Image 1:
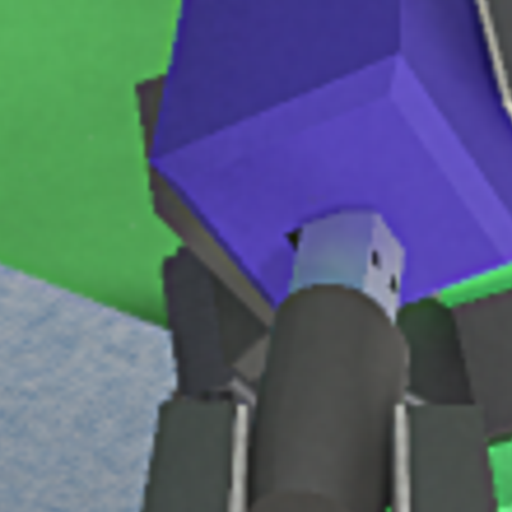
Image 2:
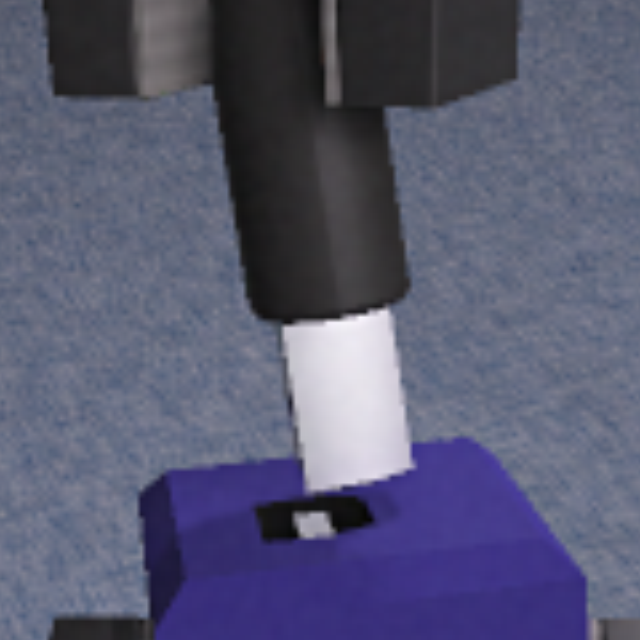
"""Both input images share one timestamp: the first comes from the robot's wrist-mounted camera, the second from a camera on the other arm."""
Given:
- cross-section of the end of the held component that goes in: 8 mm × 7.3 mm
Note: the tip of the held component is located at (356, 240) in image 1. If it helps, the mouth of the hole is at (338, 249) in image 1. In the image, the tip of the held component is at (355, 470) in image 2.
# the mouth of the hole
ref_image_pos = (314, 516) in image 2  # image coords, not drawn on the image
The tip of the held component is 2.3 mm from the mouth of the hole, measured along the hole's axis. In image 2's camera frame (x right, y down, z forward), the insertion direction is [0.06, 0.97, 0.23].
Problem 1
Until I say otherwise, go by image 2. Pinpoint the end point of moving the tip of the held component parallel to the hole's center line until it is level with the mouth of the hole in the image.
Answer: (357, 502)

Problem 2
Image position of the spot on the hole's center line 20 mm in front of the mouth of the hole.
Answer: (290, 225)

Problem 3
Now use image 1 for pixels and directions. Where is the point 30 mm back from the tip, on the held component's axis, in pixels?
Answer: (316, 494)

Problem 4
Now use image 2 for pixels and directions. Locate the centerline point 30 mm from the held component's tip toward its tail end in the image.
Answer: (288, 32)

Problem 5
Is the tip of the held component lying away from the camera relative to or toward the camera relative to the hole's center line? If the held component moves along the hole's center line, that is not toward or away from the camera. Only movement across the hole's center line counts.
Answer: Away

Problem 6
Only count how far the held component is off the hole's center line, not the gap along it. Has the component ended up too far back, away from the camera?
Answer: Yes

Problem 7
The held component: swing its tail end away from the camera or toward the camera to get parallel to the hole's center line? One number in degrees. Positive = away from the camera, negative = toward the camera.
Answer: -1

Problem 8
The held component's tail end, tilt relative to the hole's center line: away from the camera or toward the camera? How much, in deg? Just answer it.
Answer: Away, 1°

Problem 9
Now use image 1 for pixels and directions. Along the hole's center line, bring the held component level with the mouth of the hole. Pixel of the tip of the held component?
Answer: (357, 224)

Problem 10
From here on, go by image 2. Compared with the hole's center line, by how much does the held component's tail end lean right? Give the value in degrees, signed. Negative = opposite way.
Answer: -4

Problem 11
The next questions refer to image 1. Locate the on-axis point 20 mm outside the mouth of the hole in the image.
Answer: (328, 404)
